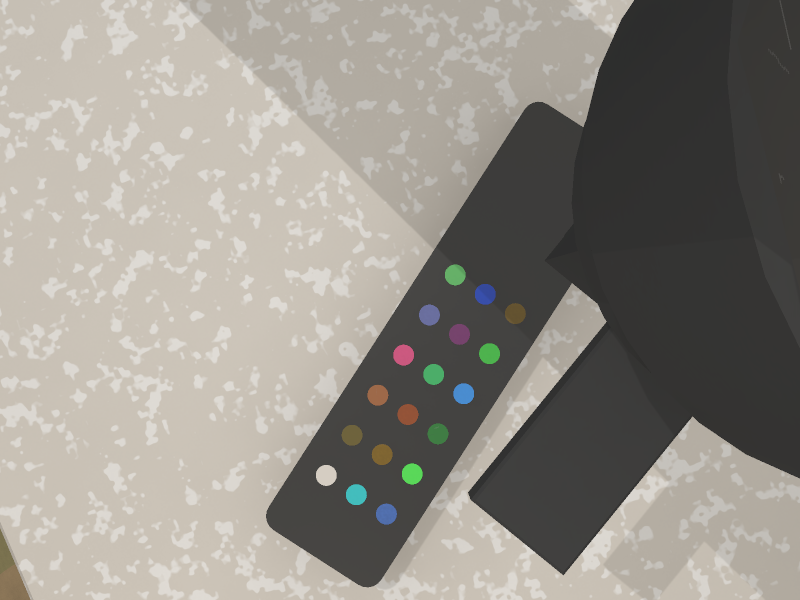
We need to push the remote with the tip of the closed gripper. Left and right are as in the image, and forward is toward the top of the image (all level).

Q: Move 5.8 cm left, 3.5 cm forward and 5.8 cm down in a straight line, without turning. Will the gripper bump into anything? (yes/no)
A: no
